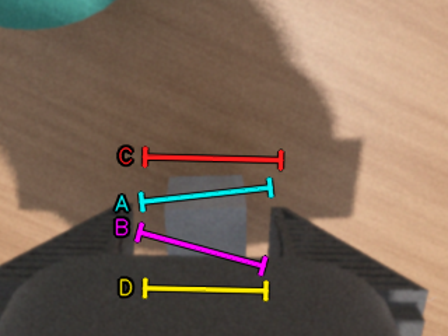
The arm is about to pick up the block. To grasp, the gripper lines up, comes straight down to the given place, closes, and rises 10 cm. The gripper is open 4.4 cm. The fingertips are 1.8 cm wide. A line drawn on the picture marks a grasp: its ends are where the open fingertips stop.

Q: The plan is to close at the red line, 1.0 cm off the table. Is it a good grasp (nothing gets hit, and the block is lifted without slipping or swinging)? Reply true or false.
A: false
